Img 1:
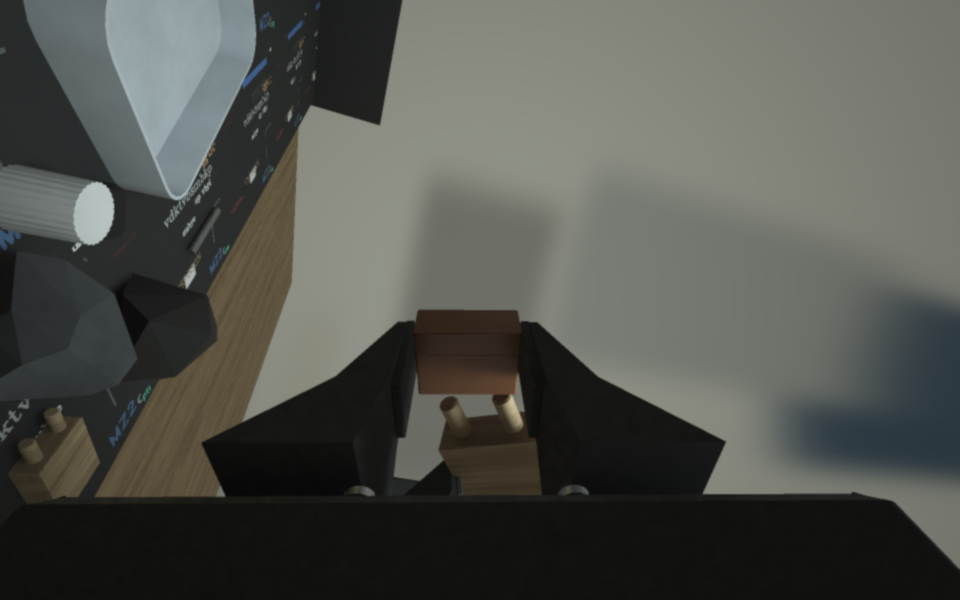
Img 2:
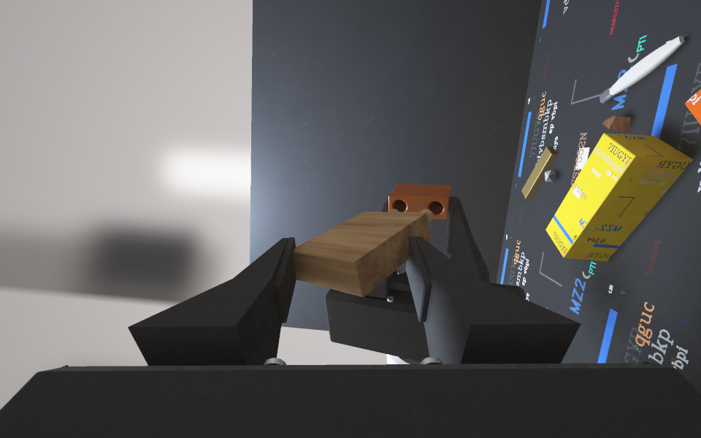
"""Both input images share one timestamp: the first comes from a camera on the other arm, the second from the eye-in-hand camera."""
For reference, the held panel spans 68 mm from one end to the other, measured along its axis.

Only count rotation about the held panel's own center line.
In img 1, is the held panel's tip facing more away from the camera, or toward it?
toward
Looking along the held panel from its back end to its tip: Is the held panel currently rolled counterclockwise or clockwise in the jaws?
counterclockwise
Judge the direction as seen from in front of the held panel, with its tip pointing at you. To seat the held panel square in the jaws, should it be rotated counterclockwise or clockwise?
counterclockwise
